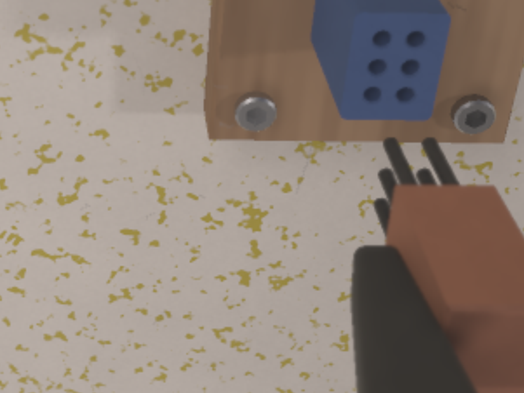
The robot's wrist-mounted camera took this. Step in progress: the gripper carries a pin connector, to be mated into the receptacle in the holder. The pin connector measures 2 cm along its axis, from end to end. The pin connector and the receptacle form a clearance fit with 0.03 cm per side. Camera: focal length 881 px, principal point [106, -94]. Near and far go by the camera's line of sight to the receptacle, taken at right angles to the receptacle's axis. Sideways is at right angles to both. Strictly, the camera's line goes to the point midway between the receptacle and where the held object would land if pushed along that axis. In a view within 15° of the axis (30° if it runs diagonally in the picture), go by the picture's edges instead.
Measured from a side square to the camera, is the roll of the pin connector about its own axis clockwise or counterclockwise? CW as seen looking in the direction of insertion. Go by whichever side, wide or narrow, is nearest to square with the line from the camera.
clockwise
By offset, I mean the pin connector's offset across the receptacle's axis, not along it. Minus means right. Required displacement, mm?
-4 mm
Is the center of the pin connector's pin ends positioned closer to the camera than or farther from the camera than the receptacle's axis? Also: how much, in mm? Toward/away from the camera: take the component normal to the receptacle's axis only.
0 mm
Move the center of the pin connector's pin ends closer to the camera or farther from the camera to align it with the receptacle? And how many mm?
0 mm
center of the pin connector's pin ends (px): [404, 173]
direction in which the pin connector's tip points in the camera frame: [0.00, -0.41, 0.91]
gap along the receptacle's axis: 14 mm
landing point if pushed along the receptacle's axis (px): [363, 83]
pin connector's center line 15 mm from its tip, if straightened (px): [465, 308]
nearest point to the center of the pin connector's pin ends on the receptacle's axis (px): [440, 157]
